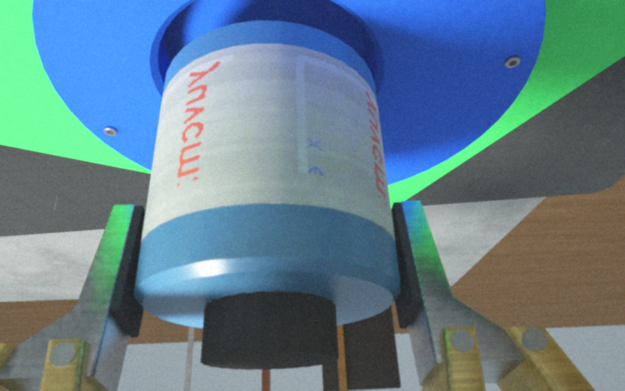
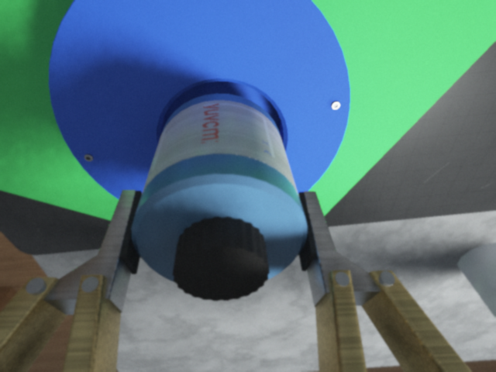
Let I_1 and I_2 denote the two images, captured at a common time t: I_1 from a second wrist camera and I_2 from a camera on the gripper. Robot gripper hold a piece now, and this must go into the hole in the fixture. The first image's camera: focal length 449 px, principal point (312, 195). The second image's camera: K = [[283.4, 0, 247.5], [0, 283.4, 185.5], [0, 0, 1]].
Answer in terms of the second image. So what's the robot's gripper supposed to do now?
It's lined up and straight, so slide it straight in.
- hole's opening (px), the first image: (269, 82)
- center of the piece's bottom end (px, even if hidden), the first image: (272, 97)
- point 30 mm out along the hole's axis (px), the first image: (269, 166)
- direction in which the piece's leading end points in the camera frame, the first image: [-0.04, -0.89, 0.46]
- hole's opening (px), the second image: (223, 143)
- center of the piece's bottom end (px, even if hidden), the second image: (222, 149)
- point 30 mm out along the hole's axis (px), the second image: (223, 178)
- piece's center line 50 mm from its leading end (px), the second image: (221, 218)
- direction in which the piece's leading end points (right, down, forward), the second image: [-0.07, -0.64, 0.76]
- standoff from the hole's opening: 6 mm
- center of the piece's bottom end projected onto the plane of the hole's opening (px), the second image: (222, 143)
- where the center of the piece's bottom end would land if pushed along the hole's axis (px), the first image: (272, 82)
